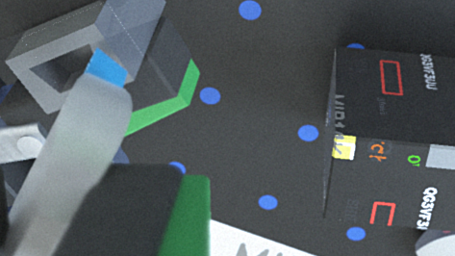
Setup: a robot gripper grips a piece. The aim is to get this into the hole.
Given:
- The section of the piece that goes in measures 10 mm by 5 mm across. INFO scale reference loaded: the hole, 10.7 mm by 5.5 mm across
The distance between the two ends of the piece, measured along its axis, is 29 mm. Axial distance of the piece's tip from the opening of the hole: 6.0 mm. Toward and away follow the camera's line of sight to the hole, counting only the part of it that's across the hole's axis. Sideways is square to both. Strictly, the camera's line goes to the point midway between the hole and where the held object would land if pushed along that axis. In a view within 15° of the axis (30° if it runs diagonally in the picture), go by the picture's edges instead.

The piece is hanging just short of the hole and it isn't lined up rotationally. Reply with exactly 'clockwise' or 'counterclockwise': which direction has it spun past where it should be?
counterclockwise
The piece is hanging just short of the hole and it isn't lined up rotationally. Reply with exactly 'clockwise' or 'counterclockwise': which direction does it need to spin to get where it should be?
clockwise
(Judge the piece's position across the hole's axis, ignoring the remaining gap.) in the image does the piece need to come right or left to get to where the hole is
left
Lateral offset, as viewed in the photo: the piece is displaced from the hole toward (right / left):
Right
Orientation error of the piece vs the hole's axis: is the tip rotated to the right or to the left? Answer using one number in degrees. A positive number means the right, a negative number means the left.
-2
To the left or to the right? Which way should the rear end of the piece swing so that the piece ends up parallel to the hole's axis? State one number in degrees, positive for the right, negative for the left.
-2
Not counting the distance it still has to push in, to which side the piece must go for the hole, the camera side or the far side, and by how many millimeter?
To the far side, 5.6 mm.
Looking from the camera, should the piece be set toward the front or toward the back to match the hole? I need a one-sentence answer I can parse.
It should be set toward the back.
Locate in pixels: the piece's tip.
(101, 80)
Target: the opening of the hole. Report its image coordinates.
(69, 71)
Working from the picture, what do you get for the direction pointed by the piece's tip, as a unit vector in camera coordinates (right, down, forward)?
[0.02, -0.57, 0.82]
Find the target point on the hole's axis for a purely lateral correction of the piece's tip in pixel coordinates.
(56, 95)
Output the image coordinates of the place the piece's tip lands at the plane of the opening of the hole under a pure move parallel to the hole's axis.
(112, 56)
